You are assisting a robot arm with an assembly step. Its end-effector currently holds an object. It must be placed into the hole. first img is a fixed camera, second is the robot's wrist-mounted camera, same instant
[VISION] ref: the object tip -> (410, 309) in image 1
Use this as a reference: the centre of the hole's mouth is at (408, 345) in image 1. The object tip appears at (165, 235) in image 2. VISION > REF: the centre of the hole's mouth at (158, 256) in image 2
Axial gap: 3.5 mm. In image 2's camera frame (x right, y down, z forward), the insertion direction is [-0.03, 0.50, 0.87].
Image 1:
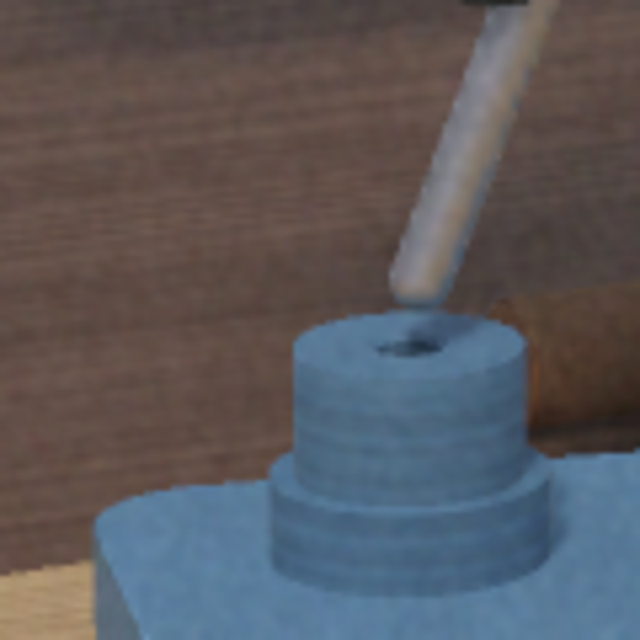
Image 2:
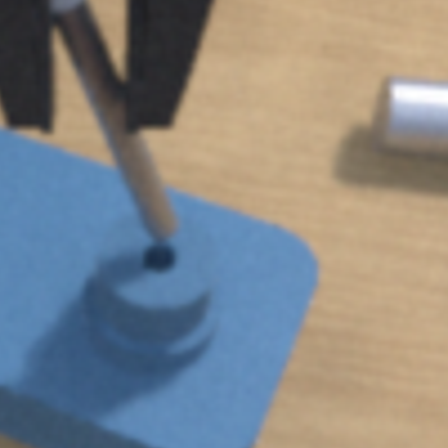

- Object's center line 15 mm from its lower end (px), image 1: (476, 132)
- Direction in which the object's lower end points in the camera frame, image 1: [-0.35, 0.94, 0.00]
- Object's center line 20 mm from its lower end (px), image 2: (124, 137)
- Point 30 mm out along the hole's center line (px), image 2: (179, 114)
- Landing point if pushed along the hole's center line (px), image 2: (163, 249)
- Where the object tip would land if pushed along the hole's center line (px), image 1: (410, 351)
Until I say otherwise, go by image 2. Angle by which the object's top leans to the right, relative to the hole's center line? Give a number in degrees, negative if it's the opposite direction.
-22
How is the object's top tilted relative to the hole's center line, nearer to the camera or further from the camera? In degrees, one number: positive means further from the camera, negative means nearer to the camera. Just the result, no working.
3
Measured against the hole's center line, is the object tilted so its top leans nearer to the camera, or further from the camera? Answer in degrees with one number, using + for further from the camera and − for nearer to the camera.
3
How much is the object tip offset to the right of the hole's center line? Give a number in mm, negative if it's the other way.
1
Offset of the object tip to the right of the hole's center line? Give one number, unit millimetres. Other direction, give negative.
1
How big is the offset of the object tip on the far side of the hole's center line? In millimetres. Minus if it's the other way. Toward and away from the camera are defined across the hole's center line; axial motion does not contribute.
2
